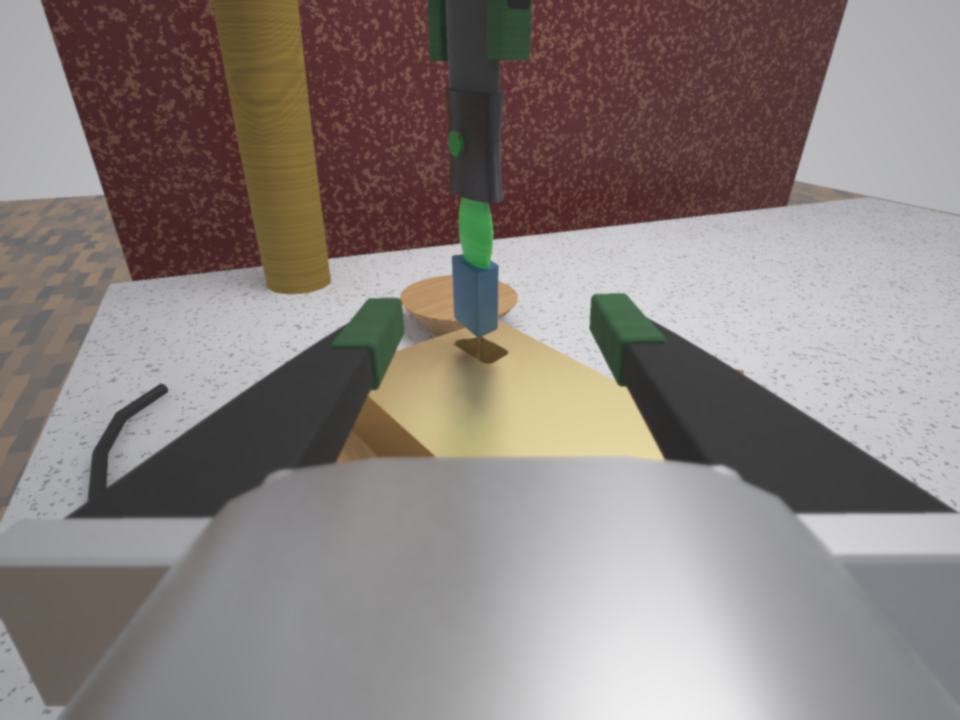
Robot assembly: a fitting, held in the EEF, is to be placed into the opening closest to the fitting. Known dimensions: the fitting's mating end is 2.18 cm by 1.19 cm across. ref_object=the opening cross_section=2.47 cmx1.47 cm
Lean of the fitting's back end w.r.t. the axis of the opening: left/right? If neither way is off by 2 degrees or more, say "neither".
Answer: neither
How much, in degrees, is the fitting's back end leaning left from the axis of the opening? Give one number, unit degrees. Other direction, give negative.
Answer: 1
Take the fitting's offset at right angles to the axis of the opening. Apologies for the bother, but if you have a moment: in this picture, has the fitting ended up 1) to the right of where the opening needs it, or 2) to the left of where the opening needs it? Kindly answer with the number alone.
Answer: 2
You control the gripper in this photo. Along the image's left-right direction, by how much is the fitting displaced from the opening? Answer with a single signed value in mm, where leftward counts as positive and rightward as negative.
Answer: +2 mm
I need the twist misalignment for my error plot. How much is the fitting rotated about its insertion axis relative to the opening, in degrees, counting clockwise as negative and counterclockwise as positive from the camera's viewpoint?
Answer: -8°
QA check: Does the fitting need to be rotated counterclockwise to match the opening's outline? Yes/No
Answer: Yes
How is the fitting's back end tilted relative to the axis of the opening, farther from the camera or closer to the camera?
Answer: closer
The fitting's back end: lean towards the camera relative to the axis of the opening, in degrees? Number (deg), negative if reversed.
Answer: 3
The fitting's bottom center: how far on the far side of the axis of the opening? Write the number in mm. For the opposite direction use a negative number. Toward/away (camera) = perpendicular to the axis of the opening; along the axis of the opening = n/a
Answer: 4
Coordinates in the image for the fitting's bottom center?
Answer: (476, 324)
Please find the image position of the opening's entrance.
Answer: (482, 348)
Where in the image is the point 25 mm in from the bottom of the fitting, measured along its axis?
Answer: (475, 269)
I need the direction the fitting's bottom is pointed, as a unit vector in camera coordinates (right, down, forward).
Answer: [0.01, 0.85, 0.53]
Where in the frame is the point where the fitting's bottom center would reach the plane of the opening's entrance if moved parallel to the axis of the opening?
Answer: (476, 344)
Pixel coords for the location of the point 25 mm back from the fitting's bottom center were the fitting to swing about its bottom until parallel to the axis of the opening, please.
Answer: (477, 268)
